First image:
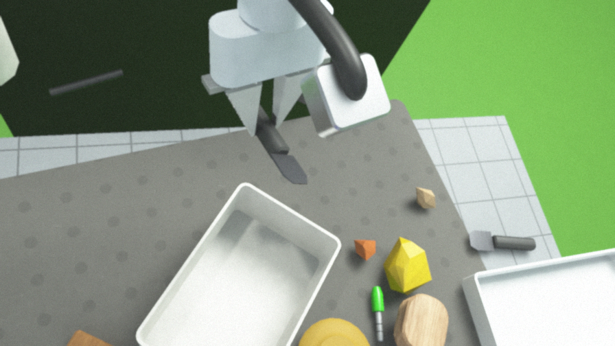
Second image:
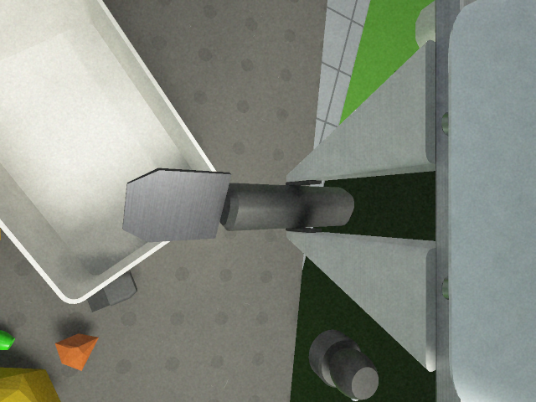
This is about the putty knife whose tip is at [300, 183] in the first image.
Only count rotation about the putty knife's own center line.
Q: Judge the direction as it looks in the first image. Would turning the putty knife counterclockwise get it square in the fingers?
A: Yes
